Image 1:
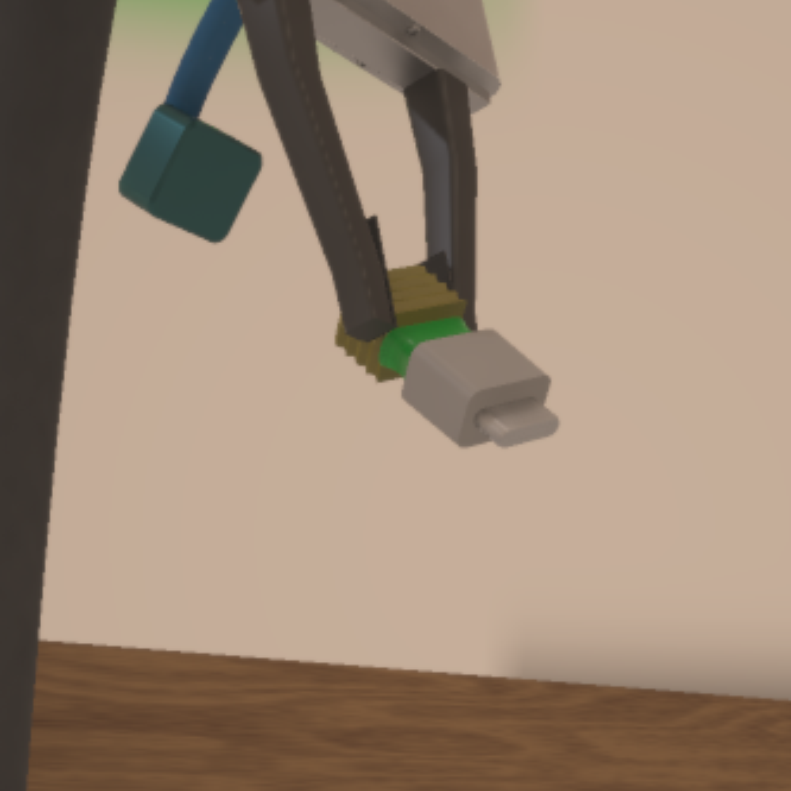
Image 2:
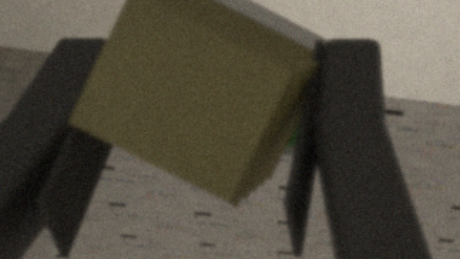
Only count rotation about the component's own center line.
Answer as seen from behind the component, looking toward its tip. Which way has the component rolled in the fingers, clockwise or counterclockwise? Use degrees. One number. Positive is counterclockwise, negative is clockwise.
-27.1

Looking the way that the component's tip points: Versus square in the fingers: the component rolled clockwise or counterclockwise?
Clockwise

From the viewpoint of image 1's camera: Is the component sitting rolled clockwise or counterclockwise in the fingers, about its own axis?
Counterclockwise

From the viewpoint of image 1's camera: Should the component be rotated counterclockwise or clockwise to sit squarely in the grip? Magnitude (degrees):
Clockwise, 27.1°
